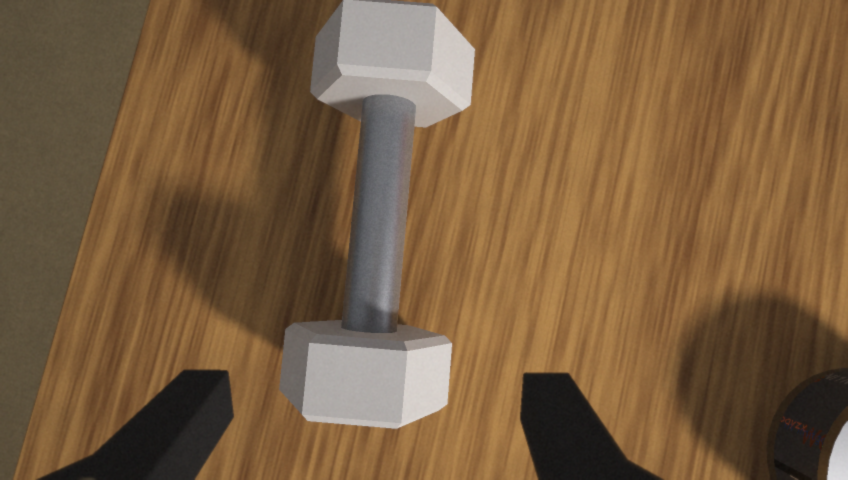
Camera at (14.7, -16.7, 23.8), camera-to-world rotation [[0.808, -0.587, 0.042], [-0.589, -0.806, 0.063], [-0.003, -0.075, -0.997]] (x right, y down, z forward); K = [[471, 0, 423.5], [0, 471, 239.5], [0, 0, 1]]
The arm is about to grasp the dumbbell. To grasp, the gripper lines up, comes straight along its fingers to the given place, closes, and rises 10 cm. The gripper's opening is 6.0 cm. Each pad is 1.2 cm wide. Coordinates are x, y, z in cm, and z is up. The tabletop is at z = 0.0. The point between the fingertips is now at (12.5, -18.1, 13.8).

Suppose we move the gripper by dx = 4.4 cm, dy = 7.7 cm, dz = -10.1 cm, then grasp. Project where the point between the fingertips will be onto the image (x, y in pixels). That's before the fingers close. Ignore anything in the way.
(379, 130)

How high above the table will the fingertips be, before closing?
3.7 cm

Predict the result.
It slips out of the fingers as they lift.

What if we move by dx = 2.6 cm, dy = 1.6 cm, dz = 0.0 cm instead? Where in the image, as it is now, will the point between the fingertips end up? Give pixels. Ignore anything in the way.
(431, 259)

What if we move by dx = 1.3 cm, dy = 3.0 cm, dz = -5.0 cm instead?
(370, 255)
